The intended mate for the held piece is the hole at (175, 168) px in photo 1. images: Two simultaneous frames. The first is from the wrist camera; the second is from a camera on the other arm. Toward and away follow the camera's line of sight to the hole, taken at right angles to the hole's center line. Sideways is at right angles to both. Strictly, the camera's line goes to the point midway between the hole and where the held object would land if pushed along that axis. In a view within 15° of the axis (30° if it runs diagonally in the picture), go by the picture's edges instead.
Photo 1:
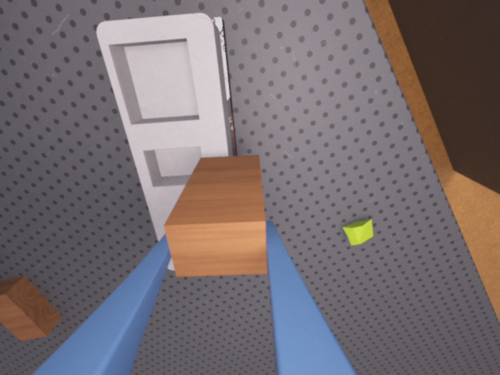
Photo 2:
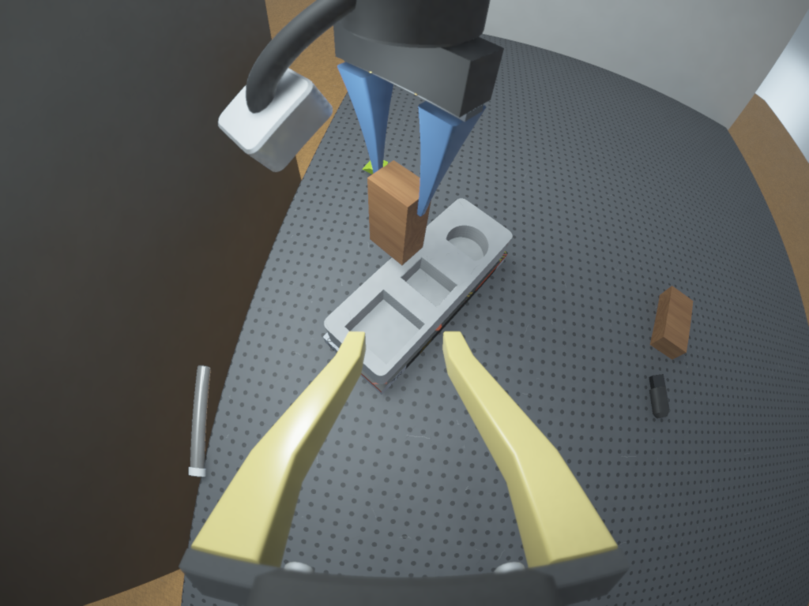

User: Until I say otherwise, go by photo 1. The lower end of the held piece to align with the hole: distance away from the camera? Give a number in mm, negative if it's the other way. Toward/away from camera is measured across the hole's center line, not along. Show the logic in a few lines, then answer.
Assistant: Photo 1: tip at (231, 174), hole at (175, 168)
Photo 2: tip at (396, 243), hole at (429, 280)
Let g be the gap along the axis, d the offset away from photo 1's camera, and s the offset to the right in photo 1
s ≈ 38.3 mm
In photo 1 it looks -18.3 mm out along the axis: 0.46 g + 0.87 d - 0.19 s = -18.3
In photo 2 it looks -36.6 mm across the axis (right is positive): 0.86 d - 0.52 s = -36.6
Solving: g = 12.7 mm, d = -19.4 mm
Answer: 19.4
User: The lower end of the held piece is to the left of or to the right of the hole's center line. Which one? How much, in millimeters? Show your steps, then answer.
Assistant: Tip at (231, 174), hole at (175, 168)
Gap along the axis ≈ 13.0 mm
Pushed straight in, it lands at (232, 167)
Its miss has a component of 52.1 px to the right
Scale that way ≈ 1.36 px/mm
Offset = 52.1 / 1.36 = 38.3 mm
Answer: Right, 38.3 mm
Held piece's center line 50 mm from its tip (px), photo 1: (224, 213)
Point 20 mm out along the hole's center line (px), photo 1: (167, 179)
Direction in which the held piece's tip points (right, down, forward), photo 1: [0.00, -0.45, 0.90]
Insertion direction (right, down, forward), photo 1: [0.00, -0.45, 0.90]
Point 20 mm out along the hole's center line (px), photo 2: (431, 269)
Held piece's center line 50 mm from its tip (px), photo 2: (398, 207)
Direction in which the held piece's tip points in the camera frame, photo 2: [-0.05, 0.42, 0.91]
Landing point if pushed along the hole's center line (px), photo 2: (395, 251)
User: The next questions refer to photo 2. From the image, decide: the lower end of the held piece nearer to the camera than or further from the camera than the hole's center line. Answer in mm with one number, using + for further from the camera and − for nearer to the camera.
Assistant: 26.5
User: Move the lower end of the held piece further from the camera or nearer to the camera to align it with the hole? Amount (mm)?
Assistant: Nearer, 26.5 mm
